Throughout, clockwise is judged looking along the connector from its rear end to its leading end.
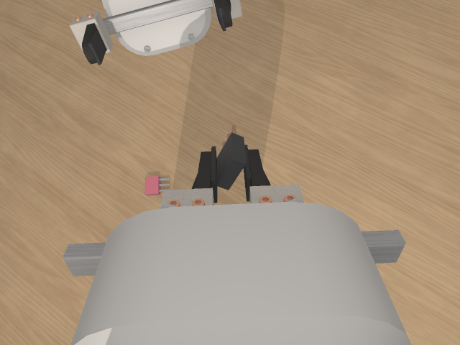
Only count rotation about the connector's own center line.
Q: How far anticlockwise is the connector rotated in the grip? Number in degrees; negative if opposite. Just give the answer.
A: -28
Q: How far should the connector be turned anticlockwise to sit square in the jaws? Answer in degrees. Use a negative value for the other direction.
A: 28
